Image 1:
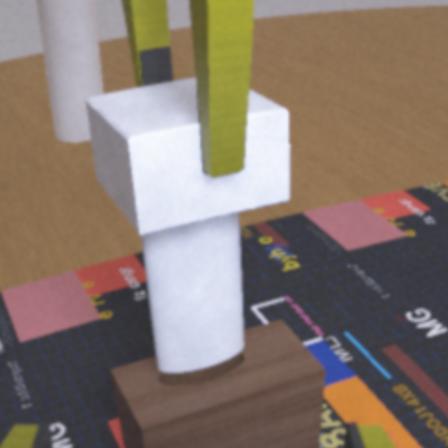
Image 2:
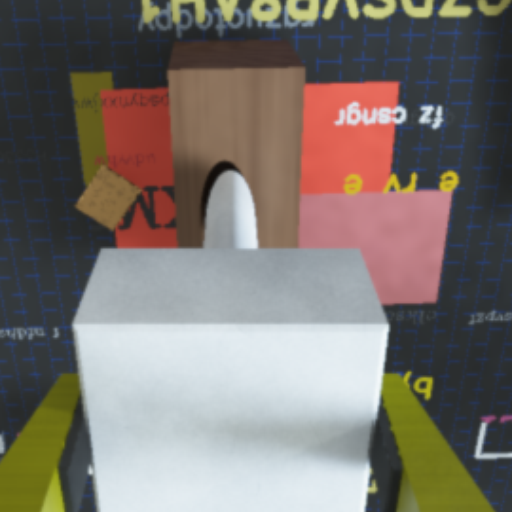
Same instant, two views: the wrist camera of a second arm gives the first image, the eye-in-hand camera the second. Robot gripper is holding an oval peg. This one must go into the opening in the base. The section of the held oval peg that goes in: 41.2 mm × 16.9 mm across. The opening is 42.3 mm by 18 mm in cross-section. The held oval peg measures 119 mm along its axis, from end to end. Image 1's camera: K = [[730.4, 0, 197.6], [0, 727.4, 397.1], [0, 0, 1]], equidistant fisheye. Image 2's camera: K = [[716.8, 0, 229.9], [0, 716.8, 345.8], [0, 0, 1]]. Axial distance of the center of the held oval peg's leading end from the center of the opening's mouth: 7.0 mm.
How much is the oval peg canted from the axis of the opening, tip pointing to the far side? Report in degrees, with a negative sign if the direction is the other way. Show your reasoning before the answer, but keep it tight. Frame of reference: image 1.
Tip at [201, 358]
50 mm back along its center line: [193, 261]
If it were straight, that would be at [195, 263]
The difference has a component of 1.8 px to the far side
At about 1.26 px/mm, that's 1.8 / 1.26 = 1.4 mm
Its tail end leans asin(1.4 / 50) = 2° that way, so its tip points to the near side
Final answer: -2
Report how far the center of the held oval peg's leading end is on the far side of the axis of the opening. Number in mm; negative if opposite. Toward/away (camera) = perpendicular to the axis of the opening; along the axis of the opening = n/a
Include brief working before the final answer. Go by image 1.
Image 1: tip at [201, 358], opening at [201, 367]
Image 2: tip at [230, 228], opening at [225, 219]
Let g be the gap along the axis, d the offset away from image 1's camera, and s the offset to the right in image 1
s ≈ 0.2 mm
In image 1 it looks 4.4 mm out along the axis: 0.77 g + 0.64 d = 4.4
In image 2 it looks 1.5 mm across the axis (right is positive): -0.92 d + 0.4 s = 1.5
Solving: g = 7.0 mm, d = -1.5 mm
Final answer: -1.5
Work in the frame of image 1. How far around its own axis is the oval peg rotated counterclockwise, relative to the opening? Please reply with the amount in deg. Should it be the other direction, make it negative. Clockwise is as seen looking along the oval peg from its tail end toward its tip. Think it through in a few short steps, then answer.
Across its tip, its midline runs from [162, 369] to [239, 346]
Matched to the opening, that would run from [162, 370] to [239, 346]
So it's rolled about 1° clockwise
Final answer: -1
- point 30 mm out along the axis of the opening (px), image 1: [198, 314]
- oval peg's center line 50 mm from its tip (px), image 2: [230, 294]
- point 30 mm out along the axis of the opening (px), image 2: [228, 254]
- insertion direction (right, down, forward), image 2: [-0.03, -0.52, 0.86]
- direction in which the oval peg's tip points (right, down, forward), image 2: [0.00, -0.52, 0.85]
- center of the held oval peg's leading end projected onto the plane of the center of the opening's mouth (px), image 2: [229, 220]
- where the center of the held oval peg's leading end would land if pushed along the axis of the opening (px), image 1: [202, 370]
